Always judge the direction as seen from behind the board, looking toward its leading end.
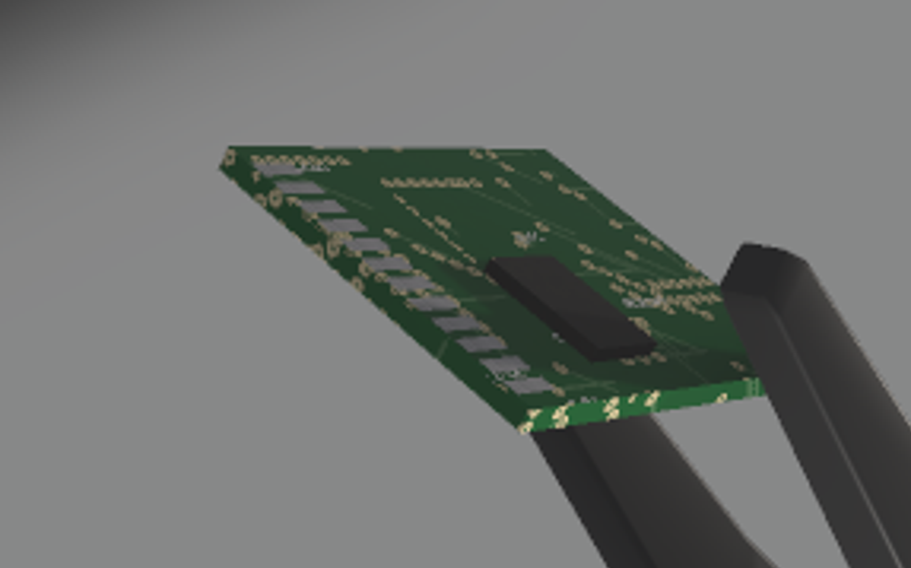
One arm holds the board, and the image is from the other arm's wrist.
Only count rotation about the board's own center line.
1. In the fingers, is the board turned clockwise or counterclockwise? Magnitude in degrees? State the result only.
Counterclockwise, 25 degrees
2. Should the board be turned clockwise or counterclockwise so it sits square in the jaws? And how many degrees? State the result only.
Clockwise, 25 degrees
